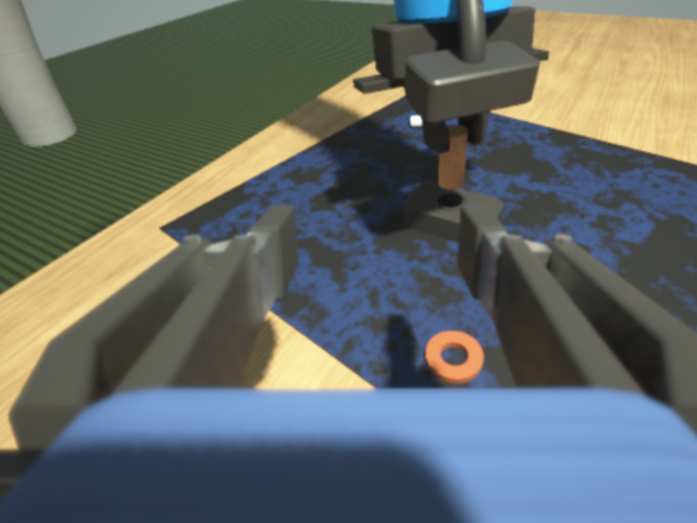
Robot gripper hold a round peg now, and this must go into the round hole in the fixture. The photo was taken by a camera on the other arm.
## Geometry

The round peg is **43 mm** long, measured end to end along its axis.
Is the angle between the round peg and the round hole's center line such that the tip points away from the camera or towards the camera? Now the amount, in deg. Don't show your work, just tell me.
1° towards
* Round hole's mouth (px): [450, 199]
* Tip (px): [451, 182]
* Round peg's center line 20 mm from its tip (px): [452, 159]
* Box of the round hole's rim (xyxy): [437, 193, 462, 207]
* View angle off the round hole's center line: 55°
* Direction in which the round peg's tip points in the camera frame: [0.06, 0.78, 0.62]
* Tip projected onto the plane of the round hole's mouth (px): [449, 199]
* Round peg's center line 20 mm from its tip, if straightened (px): [452, 159]
